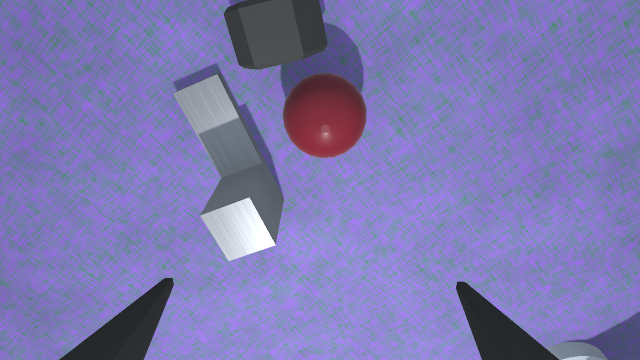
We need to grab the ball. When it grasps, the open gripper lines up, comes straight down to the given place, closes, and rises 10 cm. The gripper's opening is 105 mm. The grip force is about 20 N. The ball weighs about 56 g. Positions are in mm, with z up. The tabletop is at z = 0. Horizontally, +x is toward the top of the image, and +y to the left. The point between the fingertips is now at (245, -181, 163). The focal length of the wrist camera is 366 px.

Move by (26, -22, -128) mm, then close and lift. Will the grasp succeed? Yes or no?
Yes
